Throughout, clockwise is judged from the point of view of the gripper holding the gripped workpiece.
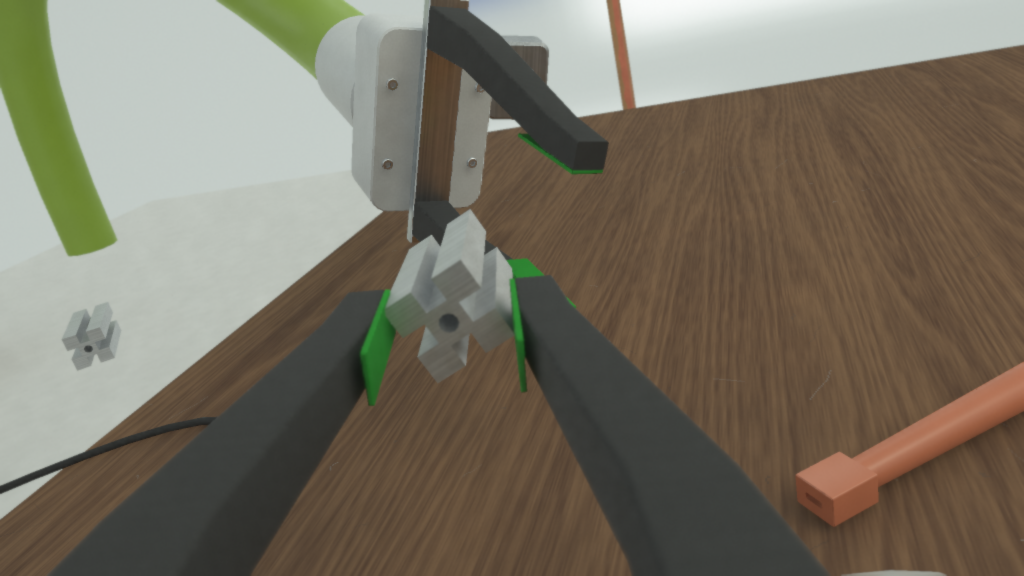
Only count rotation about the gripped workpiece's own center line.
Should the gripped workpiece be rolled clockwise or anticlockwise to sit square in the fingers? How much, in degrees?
clockwise, 29°
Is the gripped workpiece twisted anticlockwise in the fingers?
yes
